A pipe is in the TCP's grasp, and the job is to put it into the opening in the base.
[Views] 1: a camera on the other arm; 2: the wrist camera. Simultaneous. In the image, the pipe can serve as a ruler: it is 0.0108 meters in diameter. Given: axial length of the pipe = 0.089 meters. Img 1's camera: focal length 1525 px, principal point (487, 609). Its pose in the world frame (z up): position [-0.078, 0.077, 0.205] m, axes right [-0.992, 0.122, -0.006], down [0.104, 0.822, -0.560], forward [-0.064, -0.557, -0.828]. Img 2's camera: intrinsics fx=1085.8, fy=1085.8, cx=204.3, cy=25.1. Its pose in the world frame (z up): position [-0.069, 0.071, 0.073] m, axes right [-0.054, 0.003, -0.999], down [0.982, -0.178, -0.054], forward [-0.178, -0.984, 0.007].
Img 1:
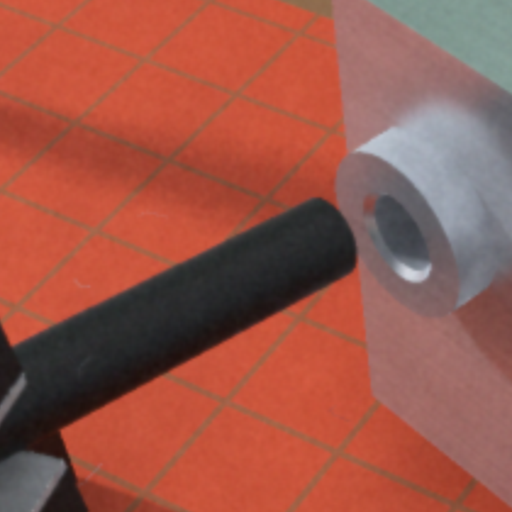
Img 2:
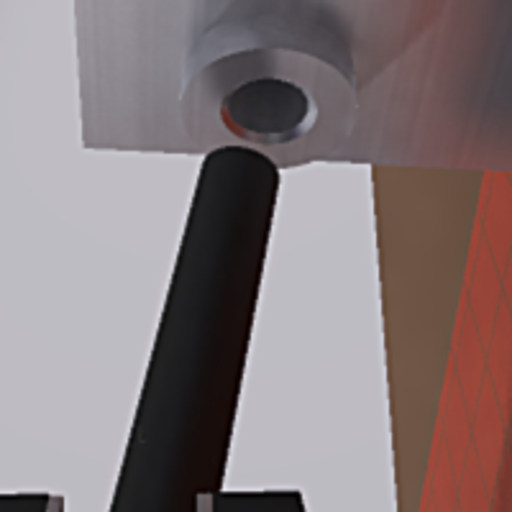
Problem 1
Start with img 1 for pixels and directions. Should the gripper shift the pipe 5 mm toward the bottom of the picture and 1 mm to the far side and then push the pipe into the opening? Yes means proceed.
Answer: No. Tilt the pipe's rear end 4° toward the bottom of the picture and 8° to the far side, pivoting on its tip. Then make that move, and guide it straight in.
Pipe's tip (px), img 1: (328, 237)
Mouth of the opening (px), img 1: (396, 237)
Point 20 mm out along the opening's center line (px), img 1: (280, 313)
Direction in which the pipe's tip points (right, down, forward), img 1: [0.68, -0.51, 0.52]
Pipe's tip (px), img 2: (240, 174)
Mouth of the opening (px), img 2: (268, 112)
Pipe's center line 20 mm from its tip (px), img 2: (212, 297)
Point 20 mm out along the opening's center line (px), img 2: (268, 230)
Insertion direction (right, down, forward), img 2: [0.04, -0.68, 0.74]
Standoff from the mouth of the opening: 9 mm
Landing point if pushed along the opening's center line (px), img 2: (241, 125)
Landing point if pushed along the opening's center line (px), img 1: (379, 205)
